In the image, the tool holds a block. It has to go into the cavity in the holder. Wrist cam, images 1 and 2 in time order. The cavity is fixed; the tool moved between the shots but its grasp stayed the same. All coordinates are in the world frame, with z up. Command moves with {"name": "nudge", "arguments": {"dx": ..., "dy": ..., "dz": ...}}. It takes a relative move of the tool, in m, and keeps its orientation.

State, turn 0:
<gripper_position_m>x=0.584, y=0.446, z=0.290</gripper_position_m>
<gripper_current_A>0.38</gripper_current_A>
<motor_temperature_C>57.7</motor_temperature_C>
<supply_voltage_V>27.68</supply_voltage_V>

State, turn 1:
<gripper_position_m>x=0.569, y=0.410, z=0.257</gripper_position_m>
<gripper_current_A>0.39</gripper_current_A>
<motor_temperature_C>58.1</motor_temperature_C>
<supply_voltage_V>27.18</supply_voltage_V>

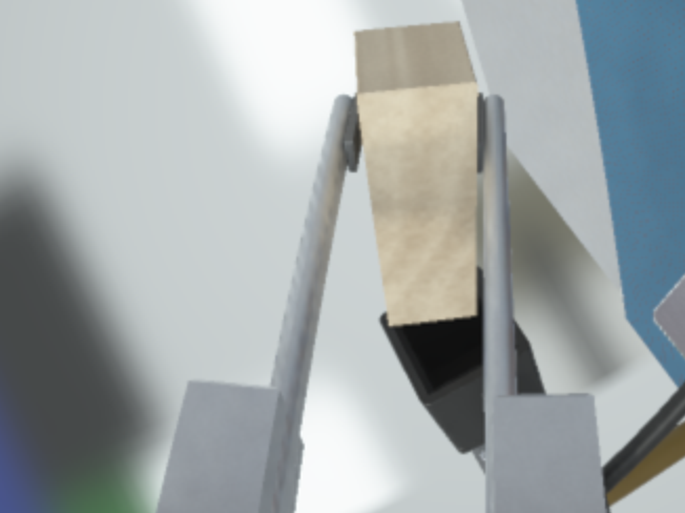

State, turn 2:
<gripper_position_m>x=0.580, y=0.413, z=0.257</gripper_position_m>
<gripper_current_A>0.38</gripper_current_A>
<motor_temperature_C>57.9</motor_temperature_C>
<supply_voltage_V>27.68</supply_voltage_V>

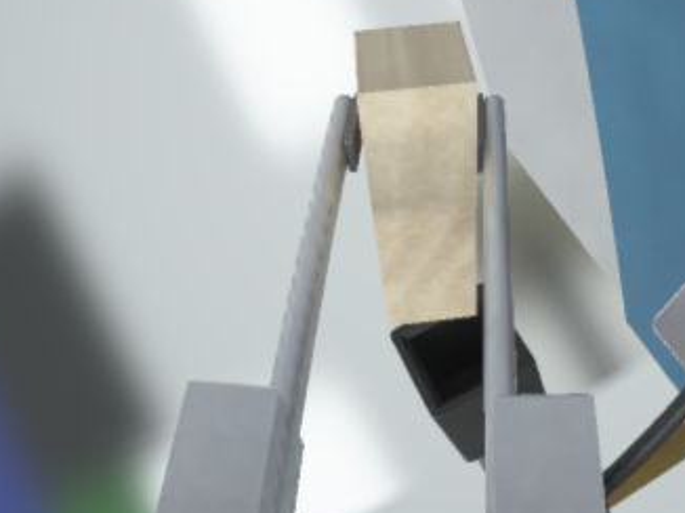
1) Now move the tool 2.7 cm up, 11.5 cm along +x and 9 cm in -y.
{"name": "nudge", "arguments": {"dx": 0.115, "dy": -0.090, "dz": 0.027}}
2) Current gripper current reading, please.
0.38 A
